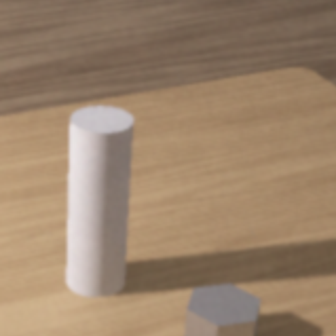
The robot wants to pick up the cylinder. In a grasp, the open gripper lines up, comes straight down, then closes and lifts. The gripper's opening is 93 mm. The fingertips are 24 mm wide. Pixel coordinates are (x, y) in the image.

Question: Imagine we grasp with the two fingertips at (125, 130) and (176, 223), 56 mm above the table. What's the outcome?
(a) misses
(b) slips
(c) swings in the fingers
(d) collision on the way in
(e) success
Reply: b
